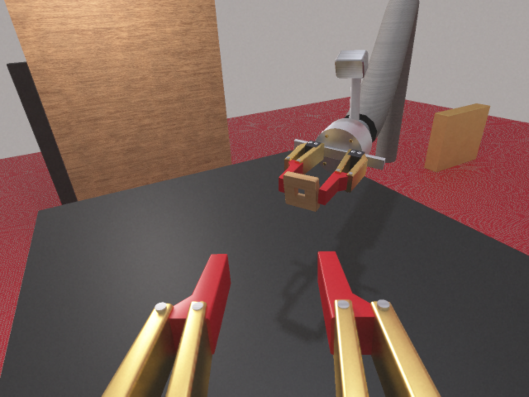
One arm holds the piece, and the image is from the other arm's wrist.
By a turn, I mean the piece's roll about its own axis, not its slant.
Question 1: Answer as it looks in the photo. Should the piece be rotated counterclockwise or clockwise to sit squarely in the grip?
Clockwise
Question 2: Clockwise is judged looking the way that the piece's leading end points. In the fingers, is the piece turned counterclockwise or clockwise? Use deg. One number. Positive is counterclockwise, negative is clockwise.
-4
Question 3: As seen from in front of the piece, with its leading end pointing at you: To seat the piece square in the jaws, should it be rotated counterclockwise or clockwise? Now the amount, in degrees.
Clockwise, 4°
